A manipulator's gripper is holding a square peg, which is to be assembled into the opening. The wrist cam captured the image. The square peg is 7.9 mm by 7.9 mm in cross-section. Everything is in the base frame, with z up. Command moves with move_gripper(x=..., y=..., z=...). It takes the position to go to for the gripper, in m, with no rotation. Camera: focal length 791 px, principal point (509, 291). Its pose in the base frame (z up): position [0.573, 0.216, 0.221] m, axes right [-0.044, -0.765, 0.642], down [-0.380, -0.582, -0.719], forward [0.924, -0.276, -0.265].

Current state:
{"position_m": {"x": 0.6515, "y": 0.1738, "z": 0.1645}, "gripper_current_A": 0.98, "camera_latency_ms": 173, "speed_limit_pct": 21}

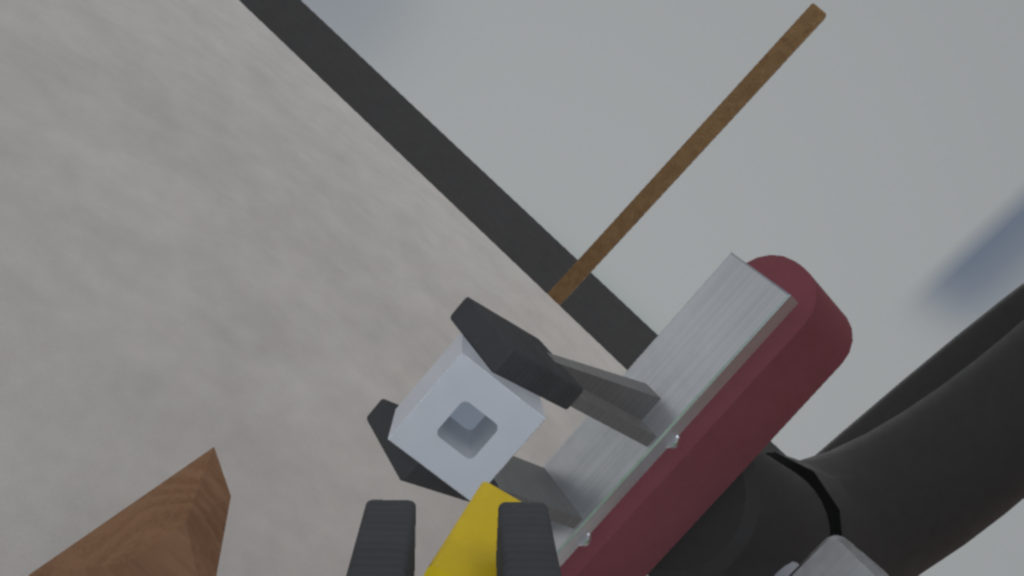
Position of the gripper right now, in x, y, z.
{"x": 0.6515, "y": 0.1738, "z": 0.1645}

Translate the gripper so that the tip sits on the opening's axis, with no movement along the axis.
move_gripper(x=0.6519, y=0.1783, z=0.1635)
